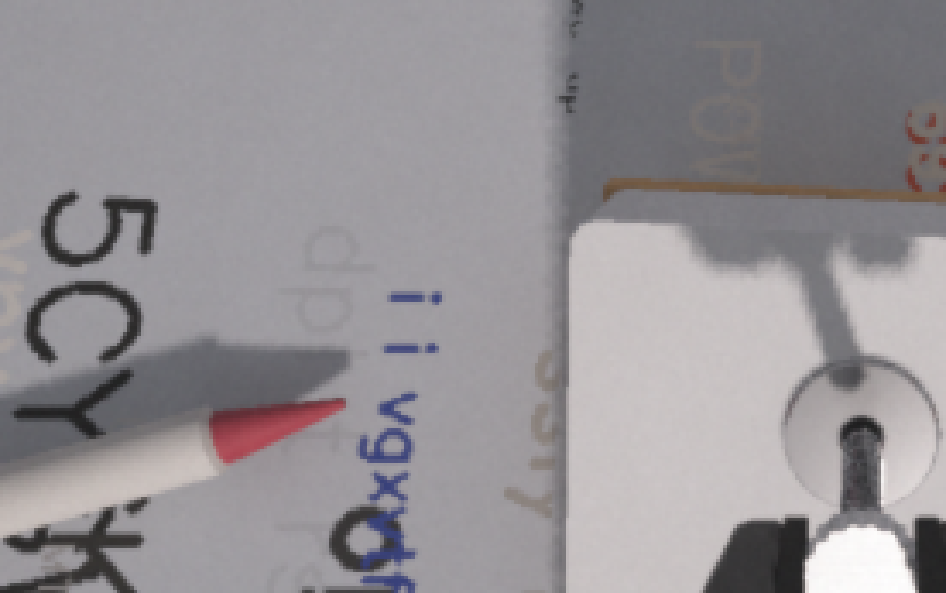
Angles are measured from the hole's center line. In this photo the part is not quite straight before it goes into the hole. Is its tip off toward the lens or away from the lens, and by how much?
Toward the lens, 2.3°

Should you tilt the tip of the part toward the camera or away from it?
away

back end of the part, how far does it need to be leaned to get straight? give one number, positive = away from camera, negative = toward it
-2.3°

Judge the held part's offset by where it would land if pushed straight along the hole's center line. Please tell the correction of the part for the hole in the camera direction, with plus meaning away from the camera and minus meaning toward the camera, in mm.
+1.8 mm

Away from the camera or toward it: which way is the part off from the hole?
toward
